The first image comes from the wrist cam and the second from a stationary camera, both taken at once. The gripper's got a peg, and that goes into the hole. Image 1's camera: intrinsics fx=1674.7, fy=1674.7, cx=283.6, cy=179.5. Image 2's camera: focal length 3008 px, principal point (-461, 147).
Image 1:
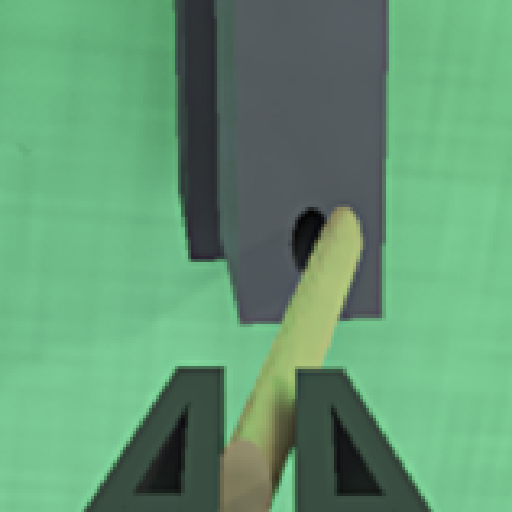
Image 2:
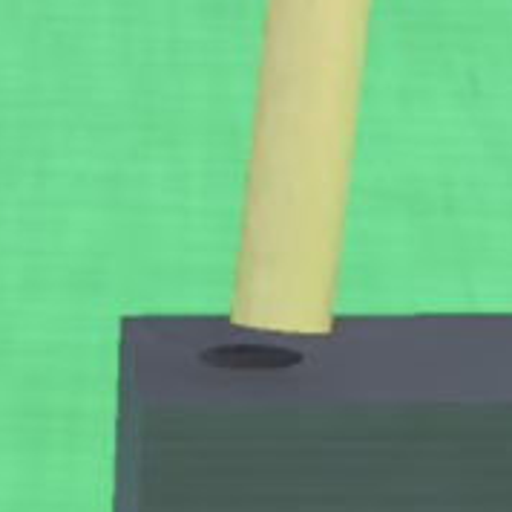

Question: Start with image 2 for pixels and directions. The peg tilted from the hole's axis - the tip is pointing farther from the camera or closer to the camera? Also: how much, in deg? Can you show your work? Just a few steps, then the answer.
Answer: If it were straight, the peg would be seen about 65° from end-on
It's seen about 81° from end-on
Its tail end leans 81 - 65 = 16° farther from the camera, so its tip points closer to the camera
Final answer: 16 deg closer
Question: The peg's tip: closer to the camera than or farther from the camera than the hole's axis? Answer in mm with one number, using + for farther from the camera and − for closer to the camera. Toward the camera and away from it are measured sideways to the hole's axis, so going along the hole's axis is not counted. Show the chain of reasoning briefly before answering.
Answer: Image 2: tip at (279, 325), hole at (250, 356)
Image 1: tip at (342, 241), hole at (311, 243)
Let g be the gap along the axis, d the offset away from image 2's camera, and s the offset to the right in image 2
s ≈ 2.6 mm
In image 2 it looks 3.2 mm out along the axis: 0.9 g + 0.43 d = 3.2
In image 1 it looks 4.0 mm across the axis (right is positive): -0.89 d + 0.46 s = 4.0
Solving: g = 5.1 mm, d = -3.2 mm
Final answer: -3.2
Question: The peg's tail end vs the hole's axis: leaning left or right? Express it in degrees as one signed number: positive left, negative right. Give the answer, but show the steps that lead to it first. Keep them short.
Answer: Tip at (279, 325)
30 mm back along its center line: (315, 18)
If it were straight, that would be at (296, 34)
The difference has a component of 18.6 px right
At about 10.84 px/mm, that's 18.6 / 10.84 = 1.7 mm
Its tail end leans asin(1.7 / 30) = 3° that way, so its tip points left
Final answer: -3
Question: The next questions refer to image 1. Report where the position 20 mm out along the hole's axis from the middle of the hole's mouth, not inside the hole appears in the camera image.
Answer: (331, 302)
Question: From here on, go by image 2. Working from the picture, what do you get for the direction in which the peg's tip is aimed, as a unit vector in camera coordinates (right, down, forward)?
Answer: [-0.08, 0.99, 0.13]
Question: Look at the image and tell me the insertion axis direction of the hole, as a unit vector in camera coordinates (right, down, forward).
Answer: [0.04, 0.93, 0.37]
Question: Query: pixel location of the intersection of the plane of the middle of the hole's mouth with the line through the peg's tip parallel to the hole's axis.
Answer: (277, 372)
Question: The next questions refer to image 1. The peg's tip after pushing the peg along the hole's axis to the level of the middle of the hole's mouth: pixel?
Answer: (337, 228)
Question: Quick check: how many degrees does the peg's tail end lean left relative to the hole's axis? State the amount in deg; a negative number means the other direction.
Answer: 12
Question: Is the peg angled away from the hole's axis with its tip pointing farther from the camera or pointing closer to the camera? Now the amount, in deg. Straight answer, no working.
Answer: 10 deg farther
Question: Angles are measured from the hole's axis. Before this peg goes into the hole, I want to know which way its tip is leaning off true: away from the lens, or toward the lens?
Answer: Away from the lens
